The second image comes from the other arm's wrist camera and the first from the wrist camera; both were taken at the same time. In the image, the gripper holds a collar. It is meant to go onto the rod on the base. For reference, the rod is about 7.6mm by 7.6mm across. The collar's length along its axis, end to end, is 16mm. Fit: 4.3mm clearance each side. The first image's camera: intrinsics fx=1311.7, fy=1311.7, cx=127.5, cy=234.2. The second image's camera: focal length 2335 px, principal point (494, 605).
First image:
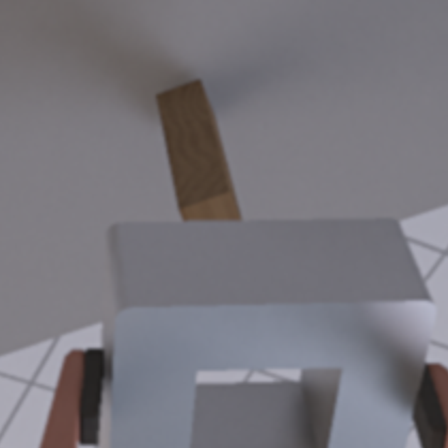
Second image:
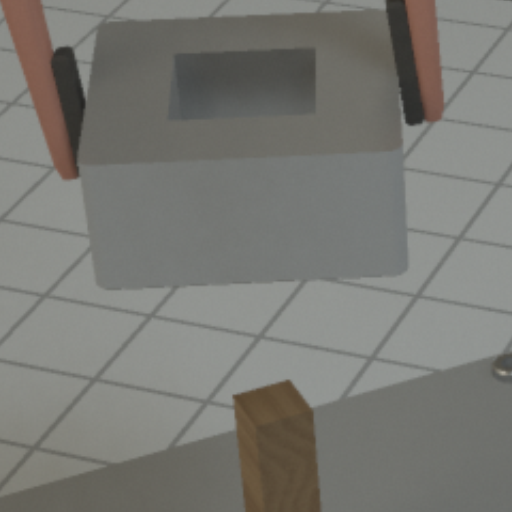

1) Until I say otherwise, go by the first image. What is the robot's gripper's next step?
Roll the collar 22.5 deg anticlockwise, as seen from its tail end. Then push it straight on.
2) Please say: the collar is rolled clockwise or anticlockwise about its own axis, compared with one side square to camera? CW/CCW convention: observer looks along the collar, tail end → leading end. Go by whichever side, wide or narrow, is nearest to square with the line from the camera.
clockwise
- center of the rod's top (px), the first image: (212, 221)
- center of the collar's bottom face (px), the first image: (242, 333)
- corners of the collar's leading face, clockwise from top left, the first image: (105, 221), (402, 216), (360, 430), (97, 438)
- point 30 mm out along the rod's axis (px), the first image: (245, 364)
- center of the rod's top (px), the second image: (272, 402)
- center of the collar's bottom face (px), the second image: (255, 205)
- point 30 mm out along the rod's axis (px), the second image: (252, 186)
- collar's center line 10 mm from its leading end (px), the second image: (247, 128)
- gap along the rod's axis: 26.4 mm
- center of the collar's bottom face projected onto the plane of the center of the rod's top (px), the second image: (272, 393)
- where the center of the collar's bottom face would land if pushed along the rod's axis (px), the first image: (213, 210)
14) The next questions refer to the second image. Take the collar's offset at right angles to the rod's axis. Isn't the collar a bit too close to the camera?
No
